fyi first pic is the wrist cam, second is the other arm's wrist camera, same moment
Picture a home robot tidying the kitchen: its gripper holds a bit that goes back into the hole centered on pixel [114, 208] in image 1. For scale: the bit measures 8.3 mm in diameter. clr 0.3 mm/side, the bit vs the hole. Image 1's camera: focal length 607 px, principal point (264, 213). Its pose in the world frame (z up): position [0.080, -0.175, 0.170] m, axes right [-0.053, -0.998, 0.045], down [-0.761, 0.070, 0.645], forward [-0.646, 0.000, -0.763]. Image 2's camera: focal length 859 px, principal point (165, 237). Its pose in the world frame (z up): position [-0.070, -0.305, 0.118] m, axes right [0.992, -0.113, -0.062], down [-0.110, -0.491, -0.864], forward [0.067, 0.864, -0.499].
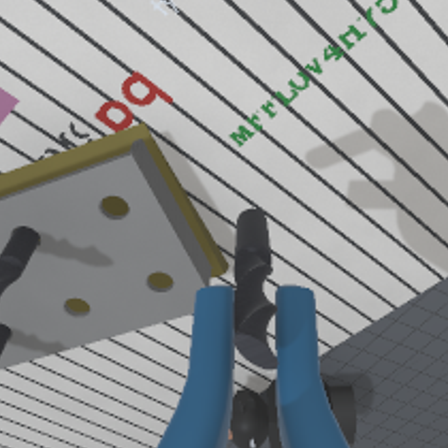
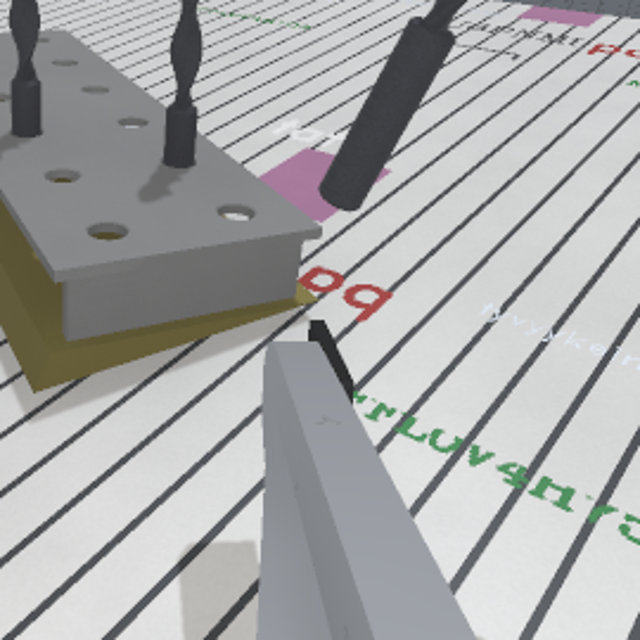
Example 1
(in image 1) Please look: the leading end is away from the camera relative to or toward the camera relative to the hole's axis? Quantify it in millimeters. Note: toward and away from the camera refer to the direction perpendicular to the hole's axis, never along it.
toward, 21.0 mm
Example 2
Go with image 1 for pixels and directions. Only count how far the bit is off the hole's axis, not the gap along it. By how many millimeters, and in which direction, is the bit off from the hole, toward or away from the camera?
21.0 mm toward the camera
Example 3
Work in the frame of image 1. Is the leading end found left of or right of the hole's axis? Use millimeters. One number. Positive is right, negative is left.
+39.8
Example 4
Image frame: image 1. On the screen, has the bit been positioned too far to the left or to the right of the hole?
It has been positioned too far to the right.
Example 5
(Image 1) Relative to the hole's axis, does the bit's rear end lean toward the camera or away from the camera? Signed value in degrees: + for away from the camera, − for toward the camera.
-19
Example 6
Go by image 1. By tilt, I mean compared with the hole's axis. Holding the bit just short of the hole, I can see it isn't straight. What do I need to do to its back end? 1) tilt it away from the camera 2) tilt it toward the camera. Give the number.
1
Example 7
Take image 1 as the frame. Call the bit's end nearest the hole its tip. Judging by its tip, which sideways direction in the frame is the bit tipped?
Right
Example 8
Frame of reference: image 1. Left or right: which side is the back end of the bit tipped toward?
Left
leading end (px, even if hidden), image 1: (251, 222)
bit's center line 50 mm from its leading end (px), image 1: (254, 288)
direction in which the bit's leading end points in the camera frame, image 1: [-0.03, -0.24, 0.97]
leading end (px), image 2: (336, 201)
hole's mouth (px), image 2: (236, 211)
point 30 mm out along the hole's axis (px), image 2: (248, 88)
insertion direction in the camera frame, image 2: [-0.06, 0.89, 0.45]
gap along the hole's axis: 23.0 mm
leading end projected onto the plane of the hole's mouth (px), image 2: (319, 310)
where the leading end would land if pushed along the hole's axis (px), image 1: (253, 180)
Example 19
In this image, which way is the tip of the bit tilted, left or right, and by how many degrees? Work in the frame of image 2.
Left, 19 degrees
